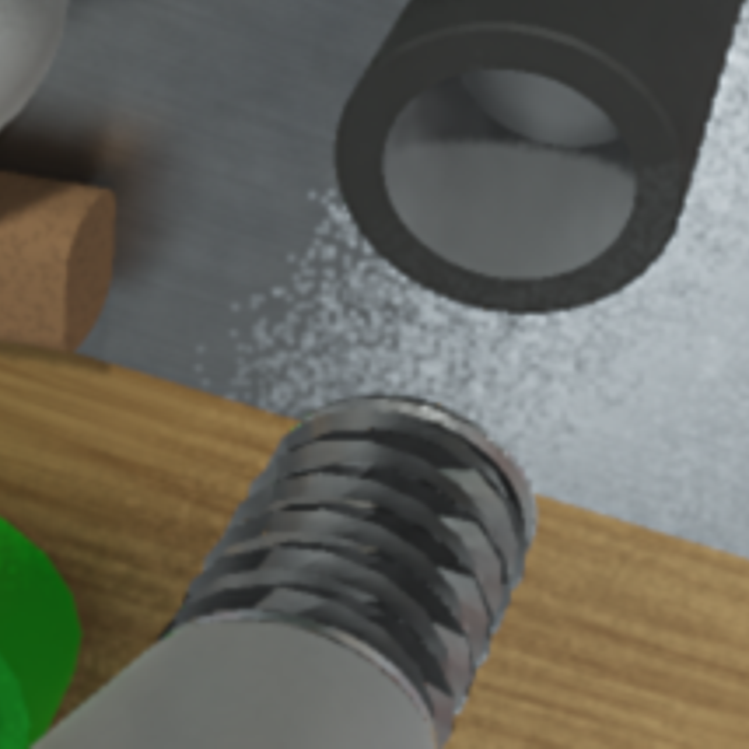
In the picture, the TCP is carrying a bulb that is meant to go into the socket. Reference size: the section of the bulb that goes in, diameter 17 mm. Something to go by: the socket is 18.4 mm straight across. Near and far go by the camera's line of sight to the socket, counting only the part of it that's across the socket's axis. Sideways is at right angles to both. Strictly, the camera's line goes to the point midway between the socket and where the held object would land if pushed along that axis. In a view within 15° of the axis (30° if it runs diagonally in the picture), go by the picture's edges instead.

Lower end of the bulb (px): [410, 491]
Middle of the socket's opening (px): [509, 177]
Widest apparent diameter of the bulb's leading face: 251 px
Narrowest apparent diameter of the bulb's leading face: 179 px
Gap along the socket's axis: 25 mm
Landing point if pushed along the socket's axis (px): [517, 235]
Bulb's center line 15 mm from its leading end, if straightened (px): [322, 701]
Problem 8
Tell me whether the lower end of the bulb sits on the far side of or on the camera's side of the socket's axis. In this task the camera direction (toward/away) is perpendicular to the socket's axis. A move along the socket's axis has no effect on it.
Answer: Far side
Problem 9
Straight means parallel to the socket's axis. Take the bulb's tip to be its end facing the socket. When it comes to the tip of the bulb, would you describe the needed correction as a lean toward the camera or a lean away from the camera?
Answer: Away
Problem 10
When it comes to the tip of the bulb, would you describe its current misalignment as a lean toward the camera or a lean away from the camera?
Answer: Toward
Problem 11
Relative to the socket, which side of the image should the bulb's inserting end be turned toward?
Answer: Left
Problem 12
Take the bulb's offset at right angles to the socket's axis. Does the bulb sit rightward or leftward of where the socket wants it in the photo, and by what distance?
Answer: Rightward, 2 mm
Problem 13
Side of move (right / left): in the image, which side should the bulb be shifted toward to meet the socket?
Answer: Left
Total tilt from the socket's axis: 5.5°
